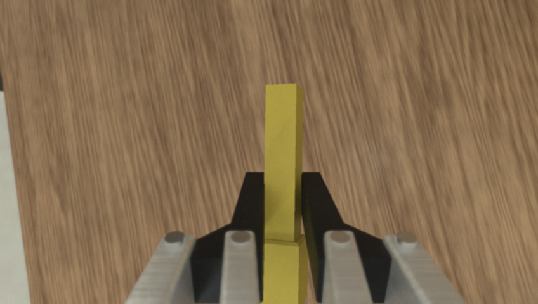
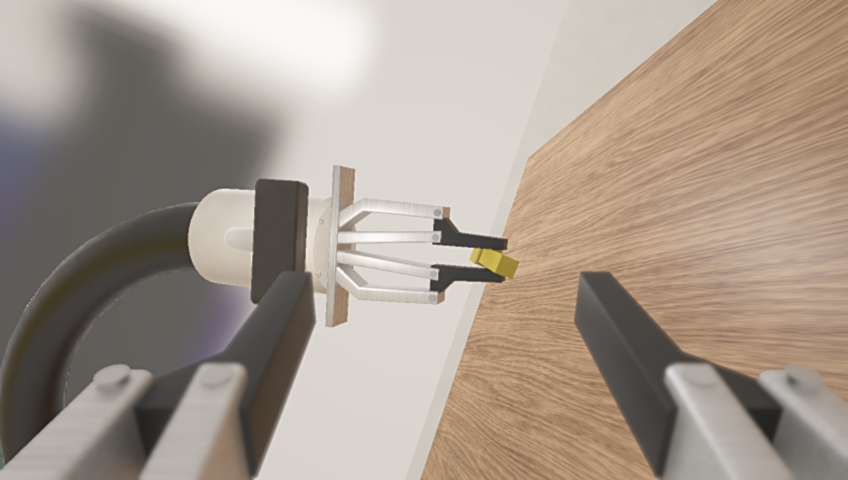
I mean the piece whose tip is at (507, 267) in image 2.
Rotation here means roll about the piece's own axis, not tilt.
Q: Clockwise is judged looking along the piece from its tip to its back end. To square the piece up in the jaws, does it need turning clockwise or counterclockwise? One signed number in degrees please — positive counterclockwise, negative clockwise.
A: 18

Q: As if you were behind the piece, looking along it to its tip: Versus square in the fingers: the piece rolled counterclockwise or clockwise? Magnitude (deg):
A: counterclockwise, 18 deg

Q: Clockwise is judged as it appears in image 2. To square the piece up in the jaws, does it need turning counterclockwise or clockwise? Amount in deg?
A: counterclockwise, 18 deg

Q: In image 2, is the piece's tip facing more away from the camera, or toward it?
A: toward
